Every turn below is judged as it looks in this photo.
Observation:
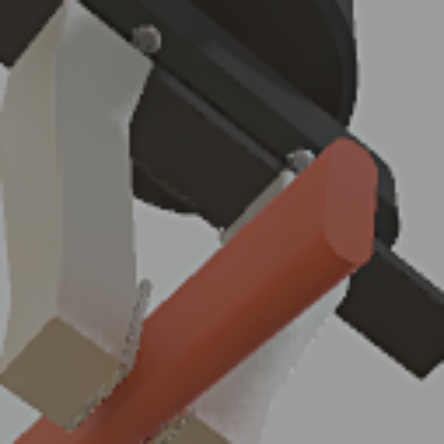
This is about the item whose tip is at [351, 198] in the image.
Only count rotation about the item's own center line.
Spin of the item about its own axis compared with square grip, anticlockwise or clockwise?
anticlockwise
